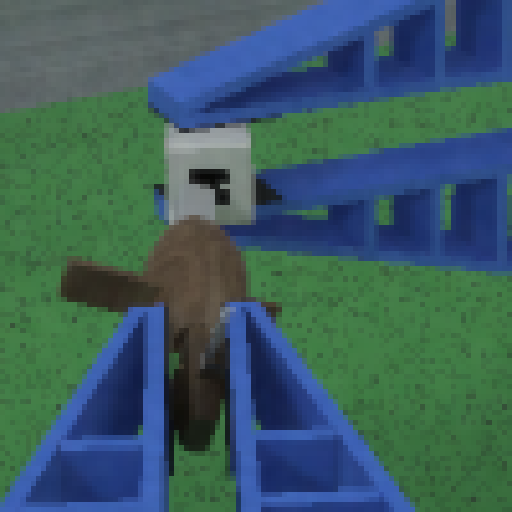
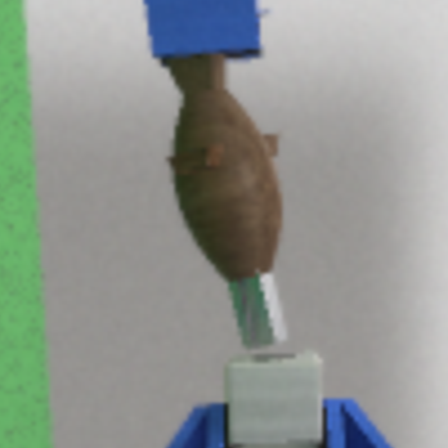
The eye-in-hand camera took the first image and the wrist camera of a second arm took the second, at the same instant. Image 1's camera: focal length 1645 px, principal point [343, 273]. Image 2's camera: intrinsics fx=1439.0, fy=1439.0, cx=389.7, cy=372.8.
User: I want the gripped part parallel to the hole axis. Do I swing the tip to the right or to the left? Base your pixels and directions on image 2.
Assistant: Left
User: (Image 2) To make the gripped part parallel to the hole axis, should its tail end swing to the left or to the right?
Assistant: Right
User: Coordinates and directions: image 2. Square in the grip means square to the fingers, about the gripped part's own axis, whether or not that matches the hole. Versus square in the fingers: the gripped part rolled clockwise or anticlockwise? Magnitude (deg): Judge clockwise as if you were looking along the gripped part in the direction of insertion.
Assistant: Hard to tell from this view: probably between 24.0° clockwise and 12.0° anticlockwise. A closer look or another angle would help.
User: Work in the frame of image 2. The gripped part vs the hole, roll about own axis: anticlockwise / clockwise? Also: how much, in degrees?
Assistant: Unclear from this view: somewhere between 30.0° clockwise and 7.0° anticlockwise. A closer look or another angle would help.
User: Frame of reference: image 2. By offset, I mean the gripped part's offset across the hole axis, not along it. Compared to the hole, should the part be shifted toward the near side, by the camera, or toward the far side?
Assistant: Toward the near side, 2 mm.
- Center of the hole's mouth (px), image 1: [209, 187]
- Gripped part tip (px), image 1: [193, 197]
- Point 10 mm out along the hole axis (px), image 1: [211, 214]
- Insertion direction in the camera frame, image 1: [-0.09, -0.39, 0.92]
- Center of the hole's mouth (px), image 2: [273, 357]
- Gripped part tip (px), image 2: [266, 345]
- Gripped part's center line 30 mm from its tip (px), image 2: [206, 103]
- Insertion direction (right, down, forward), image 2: [0.03, 0.99, 0.11]
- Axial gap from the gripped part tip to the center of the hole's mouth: 1 mm
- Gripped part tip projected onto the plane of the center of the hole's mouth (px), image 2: [266, 356]
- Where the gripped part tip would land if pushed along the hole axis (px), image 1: [193, 194]
